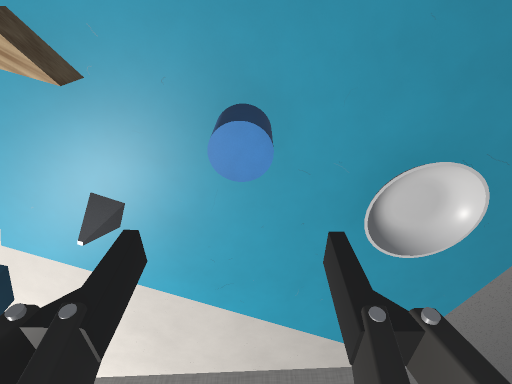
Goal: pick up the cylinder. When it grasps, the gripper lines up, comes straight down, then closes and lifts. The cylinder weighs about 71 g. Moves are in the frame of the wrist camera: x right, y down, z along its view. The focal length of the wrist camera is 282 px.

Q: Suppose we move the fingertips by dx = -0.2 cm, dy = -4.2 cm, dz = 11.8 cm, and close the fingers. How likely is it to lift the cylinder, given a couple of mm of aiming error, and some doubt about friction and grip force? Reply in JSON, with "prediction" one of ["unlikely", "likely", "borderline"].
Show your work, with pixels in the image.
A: Open fingertips: (196, 169) and (288, 170)
Their height above the table: 2.1 cm
Way in: clear.
The fingers overlap it by 2.3 cm from their tips.
They meet a corner or a slope.
That's too steep for friction to hold.
Answer: {"prediction": "unlikely"}
